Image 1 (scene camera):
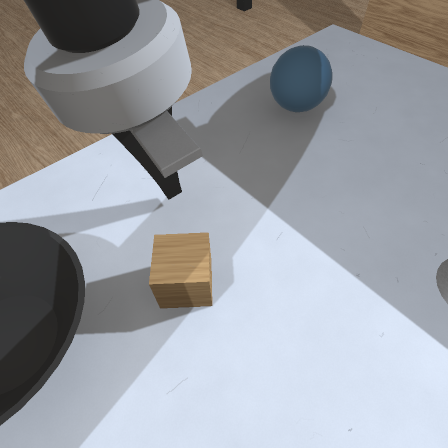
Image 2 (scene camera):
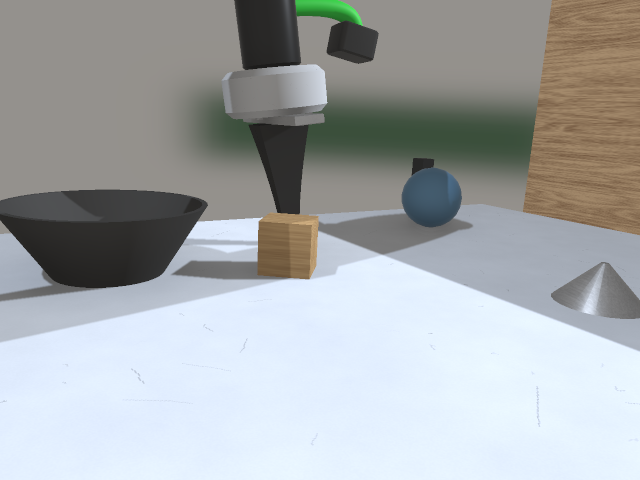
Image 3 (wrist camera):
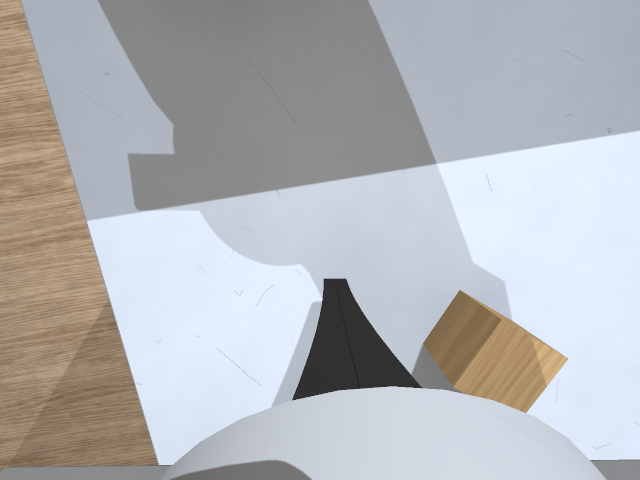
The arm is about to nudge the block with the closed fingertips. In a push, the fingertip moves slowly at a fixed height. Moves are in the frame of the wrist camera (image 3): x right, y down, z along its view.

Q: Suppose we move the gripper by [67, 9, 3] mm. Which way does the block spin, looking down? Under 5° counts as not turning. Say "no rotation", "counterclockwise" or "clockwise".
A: clockwise

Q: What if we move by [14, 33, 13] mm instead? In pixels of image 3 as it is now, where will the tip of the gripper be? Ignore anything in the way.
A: [359, 349]

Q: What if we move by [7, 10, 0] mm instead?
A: [348, 311]
